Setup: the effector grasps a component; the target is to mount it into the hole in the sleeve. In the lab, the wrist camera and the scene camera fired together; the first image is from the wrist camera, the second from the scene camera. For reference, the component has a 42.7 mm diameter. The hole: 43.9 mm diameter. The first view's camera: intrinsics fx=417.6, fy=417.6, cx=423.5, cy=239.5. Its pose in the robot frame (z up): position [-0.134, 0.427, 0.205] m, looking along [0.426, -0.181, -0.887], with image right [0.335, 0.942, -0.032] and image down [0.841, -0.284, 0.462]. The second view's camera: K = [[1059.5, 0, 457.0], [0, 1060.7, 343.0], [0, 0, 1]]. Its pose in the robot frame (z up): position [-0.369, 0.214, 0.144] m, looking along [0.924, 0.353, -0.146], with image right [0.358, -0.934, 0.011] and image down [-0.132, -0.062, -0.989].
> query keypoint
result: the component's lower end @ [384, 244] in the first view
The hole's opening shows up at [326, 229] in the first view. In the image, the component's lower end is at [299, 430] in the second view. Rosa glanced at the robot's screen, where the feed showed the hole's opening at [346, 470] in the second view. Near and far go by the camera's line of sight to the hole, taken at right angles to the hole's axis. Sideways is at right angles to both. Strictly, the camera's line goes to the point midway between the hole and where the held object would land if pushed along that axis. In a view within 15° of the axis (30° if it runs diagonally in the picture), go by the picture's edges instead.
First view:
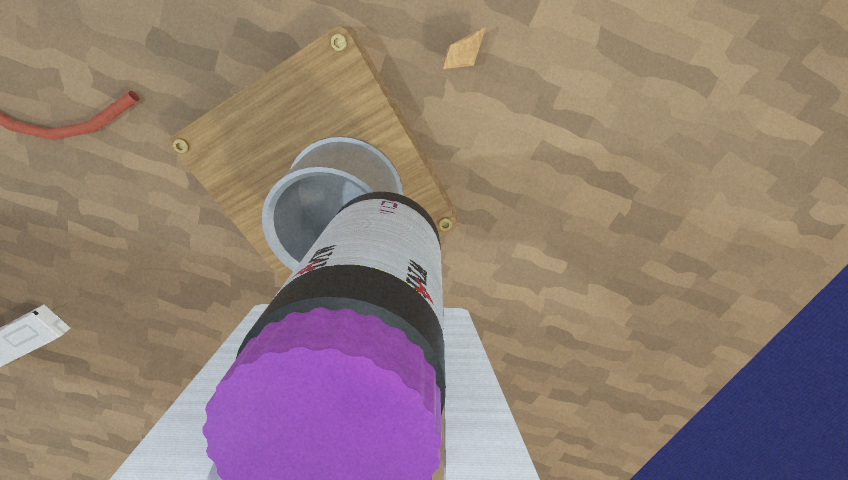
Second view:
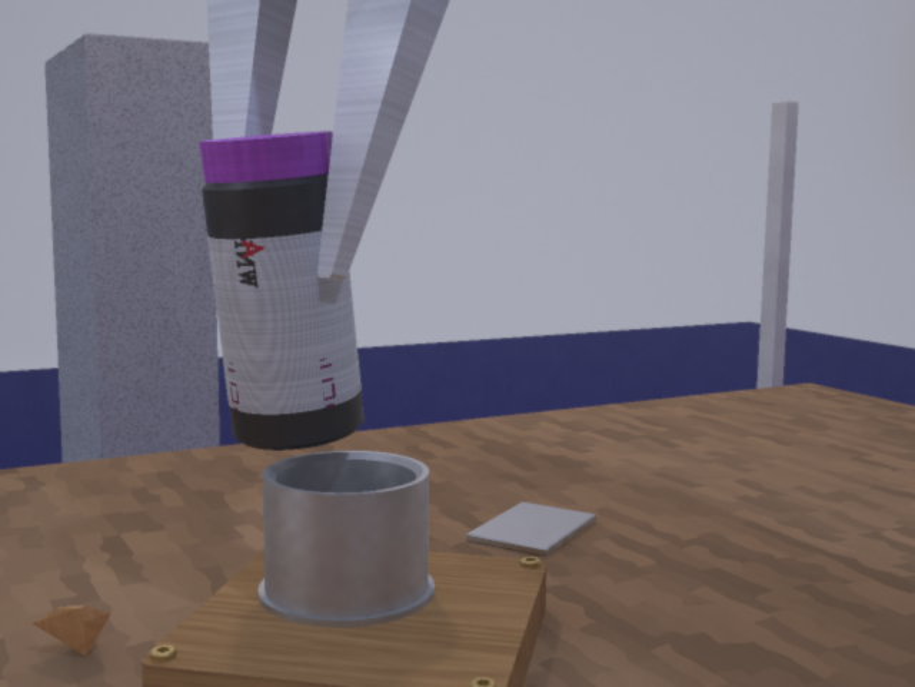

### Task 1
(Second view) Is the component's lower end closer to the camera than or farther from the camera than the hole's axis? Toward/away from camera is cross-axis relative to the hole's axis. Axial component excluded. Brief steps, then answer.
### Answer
The second view: leading end at [299, 430], hole at [346, 470]
The first view: leading end at [384, 244], hole at [326, 229]
Let g be the gap along the axis, d the offset away from the second view's camera, and s the offset to the right in the second view
s ≈ -14.8 mm
In the second view it looks 13.3 mm out along the axis: 0.96 g + 0.26 d + 0.01 s = 13.3
In the first view it looks 21.7 mm across the axis (right is positive): 0.98 d - 0.2 s = 21.7
Solving: g = 8.8 mm, d = 19.1 mm
=> farther

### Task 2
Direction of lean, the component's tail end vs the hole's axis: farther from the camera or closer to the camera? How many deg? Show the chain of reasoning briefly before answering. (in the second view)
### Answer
If it were straight, the component would be seen about 77° from end-on
It's seen about 73° from end-on
Its tail end leans 77 - 73 = 4° closer to the camera, so its leading end points farther from the camera
=> 4° closer

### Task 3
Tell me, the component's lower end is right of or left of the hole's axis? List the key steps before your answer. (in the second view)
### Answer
Leading end at [299, 430], hole at [346, 470]
Gap along the axis ≈ 8.7 mm
Pushed straight in, it lands at [299, 456]
Its miss has a component of 46.6 px left
Scale that way ≈ 3.14 px/mm
Offset = 46.6 / 3.14 = 14.8 mm
=> left

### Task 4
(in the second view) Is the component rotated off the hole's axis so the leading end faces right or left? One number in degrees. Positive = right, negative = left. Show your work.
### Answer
Leading end at [299, 430]
50 mm back along its center line: [282, 280]
If it were straight, that would be at [297, 278]
The difference has a component of 14.9 px left
At about 3.17 px/mm, that's 14.9 / 3.17 = 4.7 mm
Its tail end leans asin(4.7 / 50) = 5° that way, so its leading end points right
=> 5

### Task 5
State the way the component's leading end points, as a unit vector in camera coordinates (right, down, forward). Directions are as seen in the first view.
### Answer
[0.02, -0.35, 0.94]

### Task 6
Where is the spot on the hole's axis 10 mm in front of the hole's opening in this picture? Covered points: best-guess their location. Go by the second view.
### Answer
[346, 439]

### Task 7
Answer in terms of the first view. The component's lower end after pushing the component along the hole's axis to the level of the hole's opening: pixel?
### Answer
[387, 234]

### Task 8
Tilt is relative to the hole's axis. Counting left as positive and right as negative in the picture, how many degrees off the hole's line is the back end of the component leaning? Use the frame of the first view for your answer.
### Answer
2°
